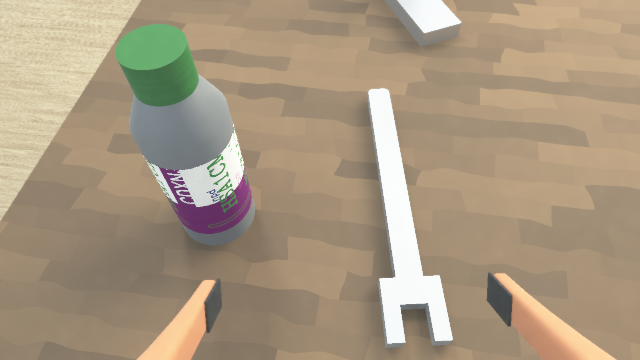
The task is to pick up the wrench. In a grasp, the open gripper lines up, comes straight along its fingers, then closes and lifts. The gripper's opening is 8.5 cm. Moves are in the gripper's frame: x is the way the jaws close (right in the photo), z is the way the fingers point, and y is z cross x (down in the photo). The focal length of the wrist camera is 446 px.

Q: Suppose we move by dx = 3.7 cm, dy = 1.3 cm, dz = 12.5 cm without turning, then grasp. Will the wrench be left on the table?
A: No.
